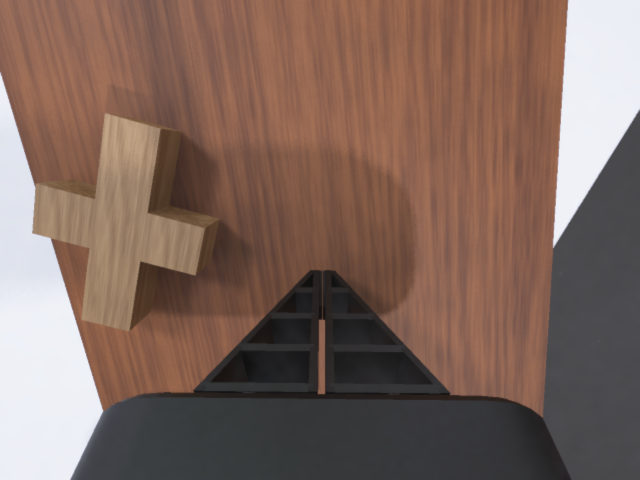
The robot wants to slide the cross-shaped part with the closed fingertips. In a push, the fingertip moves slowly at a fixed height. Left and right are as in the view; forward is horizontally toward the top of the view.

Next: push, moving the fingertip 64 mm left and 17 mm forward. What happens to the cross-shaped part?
It slides along with almost no turn.
